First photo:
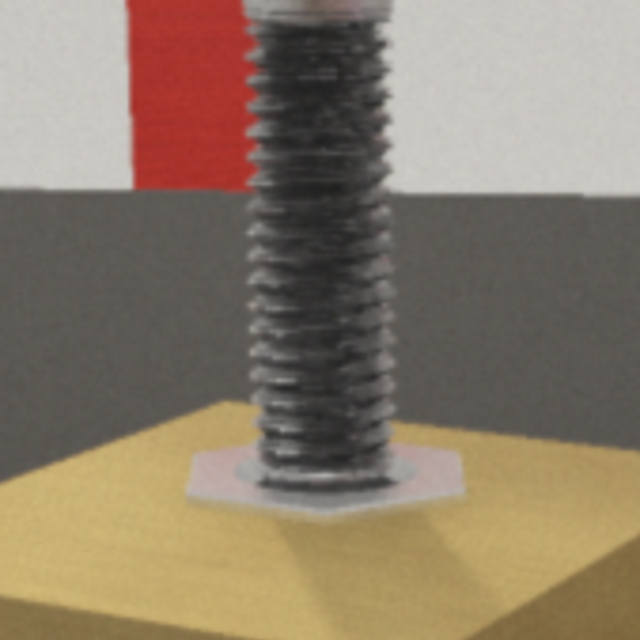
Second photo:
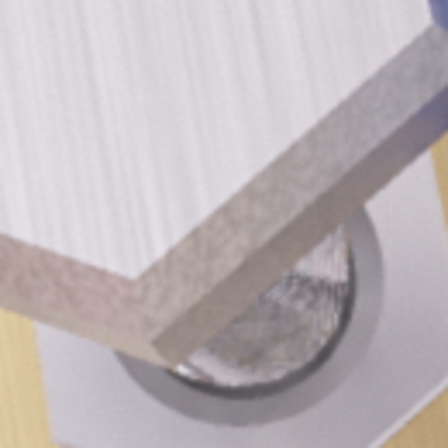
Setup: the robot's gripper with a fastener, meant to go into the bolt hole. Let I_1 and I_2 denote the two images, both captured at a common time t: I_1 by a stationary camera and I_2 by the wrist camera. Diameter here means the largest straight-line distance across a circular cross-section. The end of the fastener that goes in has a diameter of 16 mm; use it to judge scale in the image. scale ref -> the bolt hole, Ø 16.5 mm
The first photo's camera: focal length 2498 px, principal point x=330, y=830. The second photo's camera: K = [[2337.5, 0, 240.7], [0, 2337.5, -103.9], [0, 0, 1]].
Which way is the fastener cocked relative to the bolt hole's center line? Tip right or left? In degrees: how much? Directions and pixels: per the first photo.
right, 0.2°
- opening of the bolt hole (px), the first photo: x=326, y=470
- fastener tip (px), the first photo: x=323, y=468
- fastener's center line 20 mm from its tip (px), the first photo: x=321, y=286
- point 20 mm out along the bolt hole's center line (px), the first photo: x=324, y=287
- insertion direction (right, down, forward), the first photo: [0.01, 0.93, 0.38]
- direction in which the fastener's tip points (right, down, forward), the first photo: [0.01, 0.92, 0.38]
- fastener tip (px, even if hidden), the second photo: x=238, y=275
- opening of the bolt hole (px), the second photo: x=239, y=278
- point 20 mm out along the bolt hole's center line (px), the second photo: x=221, y=237
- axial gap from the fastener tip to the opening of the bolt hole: 0.2 mm
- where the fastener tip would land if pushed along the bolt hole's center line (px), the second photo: x=238, y=275
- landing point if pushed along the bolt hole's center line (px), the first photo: x=323, y=470
